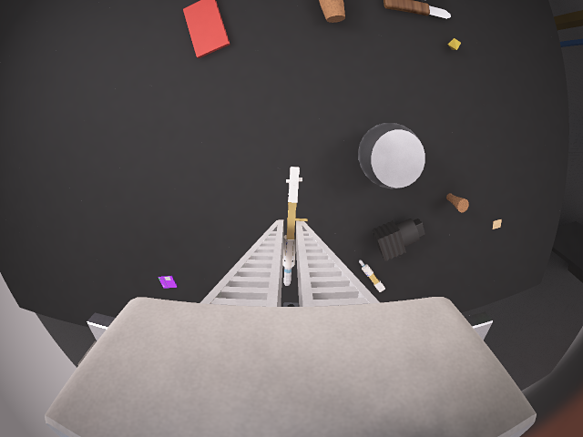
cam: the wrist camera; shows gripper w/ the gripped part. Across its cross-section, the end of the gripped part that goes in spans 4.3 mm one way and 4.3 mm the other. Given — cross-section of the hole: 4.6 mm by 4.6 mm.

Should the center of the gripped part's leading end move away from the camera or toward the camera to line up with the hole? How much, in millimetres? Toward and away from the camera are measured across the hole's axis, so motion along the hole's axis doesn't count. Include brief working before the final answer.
Tip at [287, 284], hole at [291, 306]
Gap along the axis ≈ 9.9 mm
Pushed straight in, it lands at [287, 297]
Its miss has a component of 9.0 px away from the camera
Scale that way ≈ 0.94 px/mm
Offset = 9.0 / 0.94 = 9.6 mm
=> toward, 9.6 mm
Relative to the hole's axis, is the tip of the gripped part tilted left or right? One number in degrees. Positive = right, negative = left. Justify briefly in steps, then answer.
Tip at [287, 284]
50 mm back along its center line: [292, 206]
If it were straight, that would be at [286, 207]
The difference has a component of 5.8 px right
At about 1.79 px/mm, that's 5.8 / 1.79 = 3.2 mm
Its tail end leans asin(3.2 / 50) = 4° that way, so its tip points left
=> -4
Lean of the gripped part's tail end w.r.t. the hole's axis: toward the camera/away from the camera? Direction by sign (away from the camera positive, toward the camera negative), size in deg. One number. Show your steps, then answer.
If it were straight, the gripped part would be seen about 57° from end-on
It's seen about 62° from end-on
Its tail end leans 62 - 57 = 5° away from the camera, so its tip points toward the camera
=> 5
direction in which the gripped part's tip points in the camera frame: [-0.06, 0.97, 0.22]
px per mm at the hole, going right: 1.6
